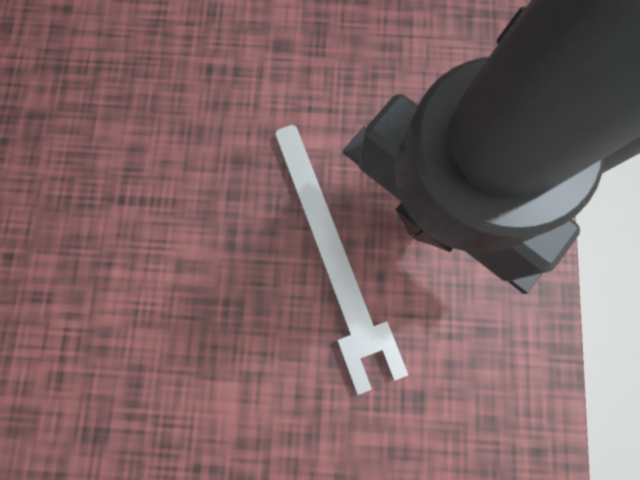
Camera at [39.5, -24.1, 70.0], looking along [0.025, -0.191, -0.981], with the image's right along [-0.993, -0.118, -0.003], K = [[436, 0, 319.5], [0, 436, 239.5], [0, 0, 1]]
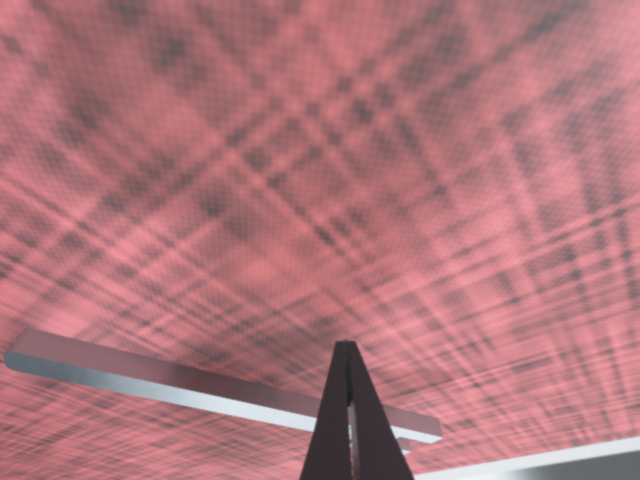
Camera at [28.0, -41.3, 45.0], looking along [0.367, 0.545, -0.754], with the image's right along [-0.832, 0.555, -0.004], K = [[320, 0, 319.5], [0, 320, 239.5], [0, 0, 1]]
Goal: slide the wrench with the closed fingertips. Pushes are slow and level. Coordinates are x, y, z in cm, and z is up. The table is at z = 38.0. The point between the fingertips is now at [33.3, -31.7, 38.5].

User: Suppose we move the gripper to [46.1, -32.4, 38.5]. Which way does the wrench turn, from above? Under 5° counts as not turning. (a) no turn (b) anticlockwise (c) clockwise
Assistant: b

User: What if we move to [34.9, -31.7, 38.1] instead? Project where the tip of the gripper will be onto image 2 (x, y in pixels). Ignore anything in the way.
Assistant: [309, 348]

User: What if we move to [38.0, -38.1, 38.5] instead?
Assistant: [117, 300]
